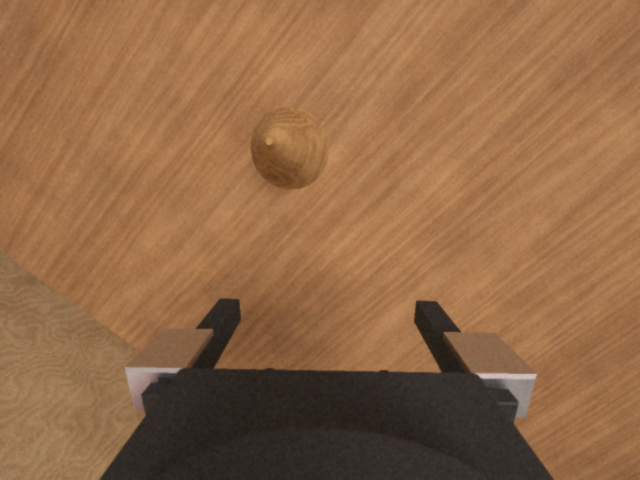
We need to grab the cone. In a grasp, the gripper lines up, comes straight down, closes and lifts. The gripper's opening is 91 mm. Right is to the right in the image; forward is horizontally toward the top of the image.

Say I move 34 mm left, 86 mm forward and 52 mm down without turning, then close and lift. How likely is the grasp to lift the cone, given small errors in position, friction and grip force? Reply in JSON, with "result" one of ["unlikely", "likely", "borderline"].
{"result": "likely"}

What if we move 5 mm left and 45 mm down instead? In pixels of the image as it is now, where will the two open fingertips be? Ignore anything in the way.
[253, 275] and [386, 276]

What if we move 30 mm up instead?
[217, 346] and [437, 349]

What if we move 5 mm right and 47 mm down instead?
[268, 274] and [401, 275]

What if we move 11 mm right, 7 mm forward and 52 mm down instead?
[278, 262] and [408, 263]

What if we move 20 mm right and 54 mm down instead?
[291, 270] and [418, 271]

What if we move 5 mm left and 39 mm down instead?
[251, 278] and [388, 280]

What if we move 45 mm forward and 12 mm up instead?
[223, 232] and [433, 233]

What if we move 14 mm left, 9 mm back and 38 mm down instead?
[238, 292] and [374, 293]
